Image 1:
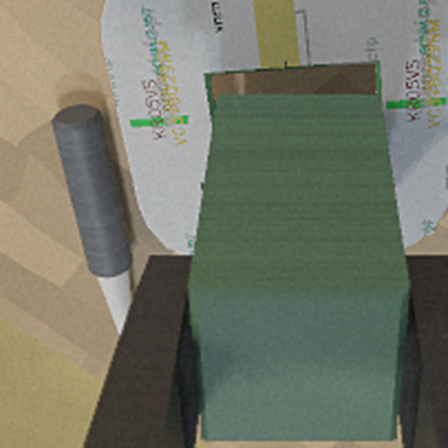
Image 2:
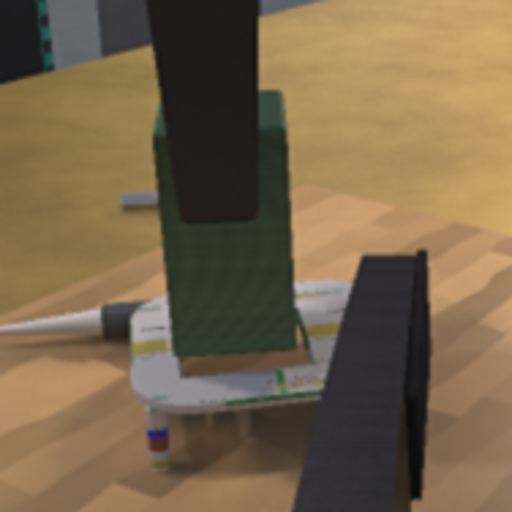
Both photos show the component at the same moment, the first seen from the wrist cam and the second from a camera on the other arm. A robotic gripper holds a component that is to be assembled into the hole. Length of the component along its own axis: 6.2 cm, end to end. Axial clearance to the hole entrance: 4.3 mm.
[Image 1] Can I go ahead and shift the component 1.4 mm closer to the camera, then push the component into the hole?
No. Roll the component 5.3° counterclockwise, as seen from its tail end. Then make that move, and slide it straight in.

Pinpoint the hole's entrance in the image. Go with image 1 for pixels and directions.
[299, 144]

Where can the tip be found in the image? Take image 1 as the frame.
[298, 161]

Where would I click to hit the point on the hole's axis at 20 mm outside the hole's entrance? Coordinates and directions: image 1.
[296, 197]

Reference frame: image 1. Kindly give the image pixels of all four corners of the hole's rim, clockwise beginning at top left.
[208, 77], [375, 64], [382, 206], [231, 216]

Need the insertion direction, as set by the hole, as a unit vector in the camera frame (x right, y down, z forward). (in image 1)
[0.03, -0.58, 0.81]

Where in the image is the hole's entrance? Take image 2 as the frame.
[242, 341]

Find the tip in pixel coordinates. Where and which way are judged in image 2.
[236, 327]

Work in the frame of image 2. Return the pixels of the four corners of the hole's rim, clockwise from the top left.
[177, 320], [295, 309], [311, 363], [183, 376]

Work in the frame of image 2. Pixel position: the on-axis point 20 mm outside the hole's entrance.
[239, 274]

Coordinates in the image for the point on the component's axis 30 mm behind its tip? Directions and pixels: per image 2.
[229, 226]

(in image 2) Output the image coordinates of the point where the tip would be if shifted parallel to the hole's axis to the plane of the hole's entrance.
[237, 341]

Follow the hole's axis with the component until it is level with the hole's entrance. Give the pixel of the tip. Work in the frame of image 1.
[299, 150]

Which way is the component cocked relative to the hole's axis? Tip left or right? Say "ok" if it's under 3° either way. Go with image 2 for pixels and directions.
ok

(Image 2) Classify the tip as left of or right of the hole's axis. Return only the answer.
Left
